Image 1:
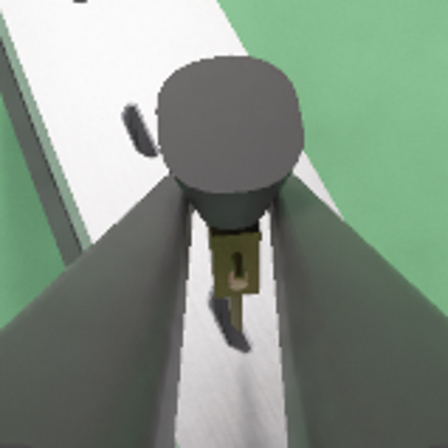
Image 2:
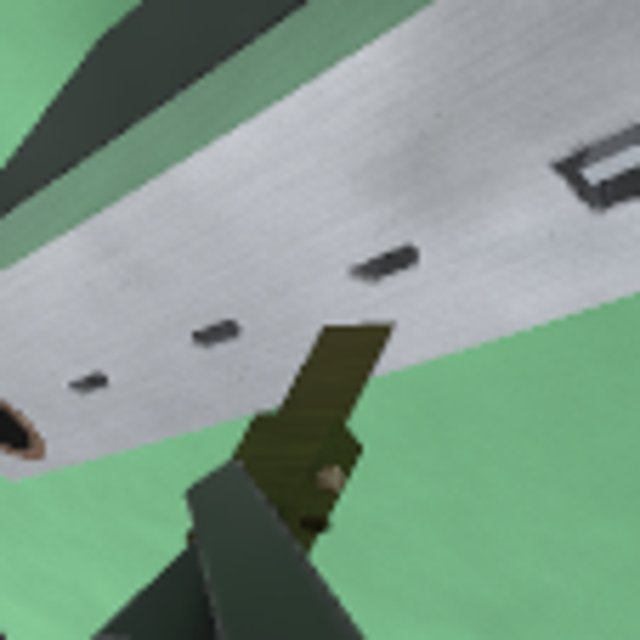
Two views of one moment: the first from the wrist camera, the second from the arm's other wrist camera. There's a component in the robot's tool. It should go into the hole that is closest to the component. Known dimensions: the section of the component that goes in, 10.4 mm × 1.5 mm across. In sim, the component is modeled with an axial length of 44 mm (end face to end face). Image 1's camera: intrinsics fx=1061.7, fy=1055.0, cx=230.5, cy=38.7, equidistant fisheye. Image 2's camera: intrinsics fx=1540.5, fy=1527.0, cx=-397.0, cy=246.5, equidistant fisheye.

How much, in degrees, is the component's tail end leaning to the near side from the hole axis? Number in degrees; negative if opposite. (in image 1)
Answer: 2.6
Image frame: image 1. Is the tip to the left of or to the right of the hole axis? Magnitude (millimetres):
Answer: 1 mm right
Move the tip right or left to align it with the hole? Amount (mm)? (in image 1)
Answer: 1 mm left
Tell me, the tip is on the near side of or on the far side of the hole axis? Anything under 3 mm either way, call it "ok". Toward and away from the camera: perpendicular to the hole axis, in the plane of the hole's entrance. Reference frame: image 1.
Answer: ok
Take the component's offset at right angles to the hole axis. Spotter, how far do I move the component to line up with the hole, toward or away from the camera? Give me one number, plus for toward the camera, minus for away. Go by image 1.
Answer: -2 mm
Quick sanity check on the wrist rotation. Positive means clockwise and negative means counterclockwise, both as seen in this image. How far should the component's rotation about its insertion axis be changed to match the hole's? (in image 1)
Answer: -16.8°
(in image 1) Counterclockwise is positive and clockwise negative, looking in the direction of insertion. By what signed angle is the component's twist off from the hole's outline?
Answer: -16.8°
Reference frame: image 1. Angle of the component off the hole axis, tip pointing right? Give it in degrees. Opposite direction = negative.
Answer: 0.6
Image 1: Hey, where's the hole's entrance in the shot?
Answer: (227, 319)
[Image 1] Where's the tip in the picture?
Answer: (233, 301)
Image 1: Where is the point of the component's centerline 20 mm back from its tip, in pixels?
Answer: (231, 233)
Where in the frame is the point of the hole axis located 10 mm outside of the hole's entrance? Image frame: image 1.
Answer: (227, 287)
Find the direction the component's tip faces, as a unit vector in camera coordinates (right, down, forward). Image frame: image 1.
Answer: [0.01, 0.63, 0.78]
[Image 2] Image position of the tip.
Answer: (362, 328)
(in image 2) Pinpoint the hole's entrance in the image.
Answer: (386, 267)
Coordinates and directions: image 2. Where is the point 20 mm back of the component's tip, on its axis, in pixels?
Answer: (283, 478)
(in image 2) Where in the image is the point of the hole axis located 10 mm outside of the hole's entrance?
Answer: (348, 335)
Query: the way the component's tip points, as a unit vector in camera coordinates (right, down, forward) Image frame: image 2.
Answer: [0.60, -0.73, 0.33]
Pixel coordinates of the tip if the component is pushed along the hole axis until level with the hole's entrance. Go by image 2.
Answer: (398, 263)
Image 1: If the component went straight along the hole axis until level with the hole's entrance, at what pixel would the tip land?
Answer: (233, 331)
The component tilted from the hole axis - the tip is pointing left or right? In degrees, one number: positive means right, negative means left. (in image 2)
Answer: -2.3
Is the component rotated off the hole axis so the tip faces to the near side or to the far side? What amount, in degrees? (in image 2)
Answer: 1.3° to the far side
